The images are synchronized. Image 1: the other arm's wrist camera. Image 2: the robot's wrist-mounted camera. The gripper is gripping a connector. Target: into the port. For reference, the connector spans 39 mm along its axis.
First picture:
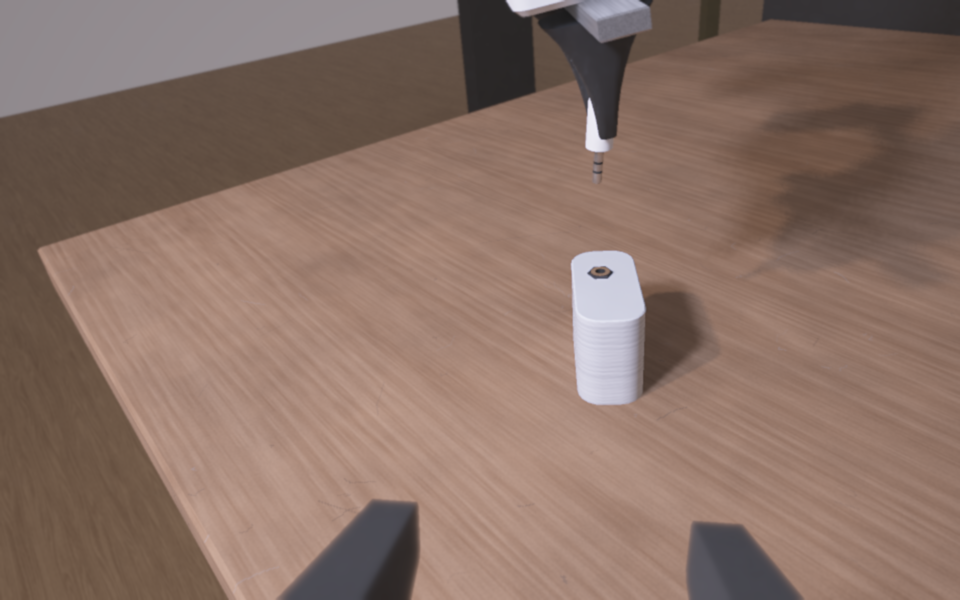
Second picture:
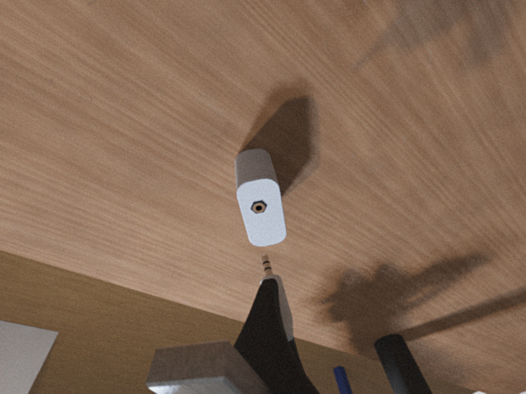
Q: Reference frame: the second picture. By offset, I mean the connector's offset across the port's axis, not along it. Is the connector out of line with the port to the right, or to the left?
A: left

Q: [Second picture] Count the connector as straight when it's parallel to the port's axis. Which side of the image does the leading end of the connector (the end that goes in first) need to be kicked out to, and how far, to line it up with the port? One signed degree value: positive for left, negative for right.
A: -4.1°

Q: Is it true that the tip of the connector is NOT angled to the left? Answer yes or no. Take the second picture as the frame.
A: no

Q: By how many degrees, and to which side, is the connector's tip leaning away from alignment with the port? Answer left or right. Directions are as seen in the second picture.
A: 4.1 degrees, left
